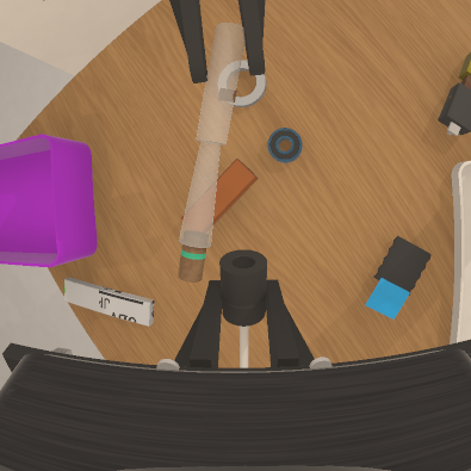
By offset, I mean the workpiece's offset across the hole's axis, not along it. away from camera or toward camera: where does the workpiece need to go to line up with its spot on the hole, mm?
away from camera, 9.9 mm
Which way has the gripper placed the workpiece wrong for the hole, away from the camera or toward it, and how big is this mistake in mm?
Toward the camera, 9.9 mm.
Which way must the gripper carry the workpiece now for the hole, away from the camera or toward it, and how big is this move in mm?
Away from the camera, 9.9 mm.
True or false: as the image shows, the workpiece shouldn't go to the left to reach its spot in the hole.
True
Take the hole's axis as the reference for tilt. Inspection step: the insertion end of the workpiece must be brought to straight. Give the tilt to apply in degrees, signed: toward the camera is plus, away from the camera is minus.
-16.2°
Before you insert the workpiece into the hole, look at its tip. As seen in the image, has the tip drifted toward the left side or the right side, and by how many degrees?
The left side, 11.8 degrees
